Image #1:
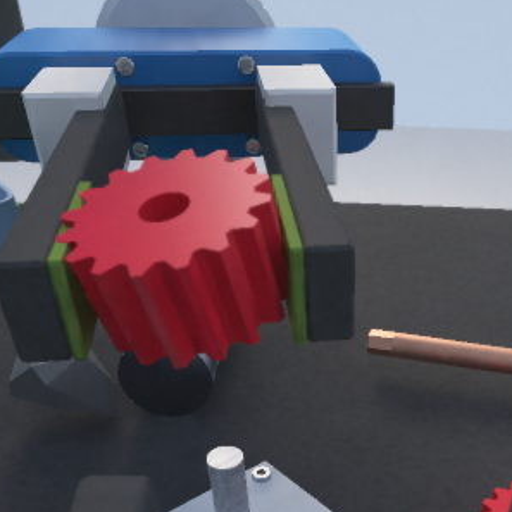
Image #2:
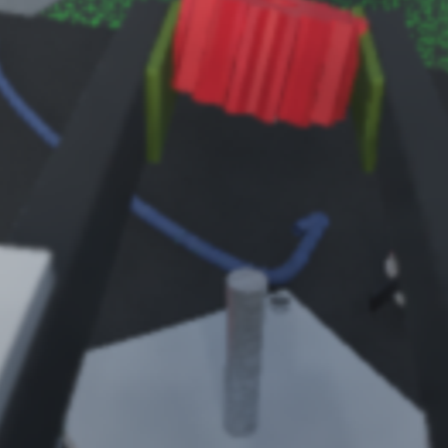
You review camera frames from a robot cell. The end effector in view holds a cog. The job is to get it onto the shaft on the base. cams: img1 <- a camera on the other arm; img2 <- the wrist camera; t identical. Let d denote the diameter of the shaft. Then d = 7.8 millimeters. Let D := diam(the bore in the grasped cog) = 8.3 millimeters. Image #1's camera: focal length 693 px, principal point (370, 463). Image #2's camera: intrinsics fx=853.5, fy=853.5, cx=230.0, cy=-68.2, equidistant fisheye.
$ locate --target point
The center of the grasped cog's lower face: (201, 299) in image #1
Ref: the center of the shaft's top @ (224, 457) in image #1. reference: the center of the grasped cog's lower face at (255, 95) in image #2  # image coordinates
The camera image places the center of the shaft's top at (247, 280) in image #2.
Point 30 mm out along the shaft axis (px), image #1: (207, 334)
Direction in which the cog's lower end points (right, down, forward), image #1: [0.13, 0.60, 0.79]
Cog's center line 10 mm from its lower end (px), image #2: (267, 43)
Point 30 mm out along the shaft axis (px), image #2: (252, 150)
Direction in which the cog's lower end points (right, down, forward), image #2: [-0.22, 0.97, 0.04]
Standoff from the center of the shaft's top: 39.3 mm
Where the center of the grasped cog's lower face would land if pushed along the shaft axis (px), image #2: (247, 267)
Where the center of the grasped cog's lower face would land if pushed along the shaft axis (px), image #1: (225, 470)
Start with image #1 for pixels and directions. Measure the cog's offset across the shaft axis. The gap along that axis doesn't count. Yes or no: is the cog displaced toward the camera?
Yes
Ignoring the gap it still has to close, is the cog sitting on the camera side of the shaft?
Yes
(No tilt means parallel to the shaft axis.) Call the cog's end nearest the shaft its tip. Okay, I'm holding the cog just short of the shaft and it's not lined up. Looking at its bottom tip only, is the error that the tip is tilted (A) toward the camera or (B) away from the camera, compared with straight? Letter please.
B
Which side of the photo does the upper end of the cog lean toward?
The left.
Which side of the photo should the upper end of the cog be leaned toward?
The right.
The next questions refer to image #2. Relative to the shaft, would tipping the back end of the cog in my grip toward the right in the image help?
No
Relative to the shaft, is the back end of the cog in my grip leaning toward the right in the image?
Yes
